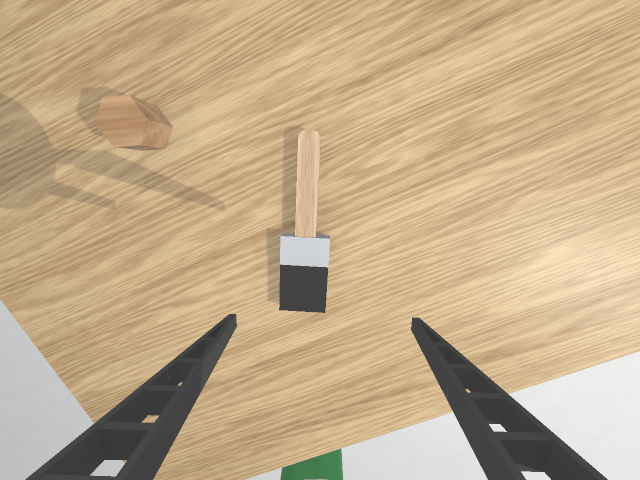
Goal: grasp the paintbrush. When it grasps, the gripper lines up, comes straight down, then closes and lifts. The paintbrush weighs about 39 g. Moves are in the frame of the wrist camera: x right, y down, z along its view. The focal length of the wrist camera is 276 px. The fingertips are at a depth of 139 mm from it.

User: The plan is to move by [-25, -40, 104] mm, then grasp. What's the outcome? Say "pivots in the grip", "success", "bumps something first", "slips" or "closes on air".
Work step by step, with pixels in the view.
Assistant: Open fingertips: [243, 241] and [343, 242]
Their height above the table: 10 mm
Way in: clear.
The fingers overlap it by 3 mm from their tips.
Width at the pads: 42 mm
Once gripped, the pads press on it head-on.
Weight: about 39 g
Center of mass: [305, 241], 1 mm horizontally from the middle of where it's gripped
The pads can hold that.
Answer: success
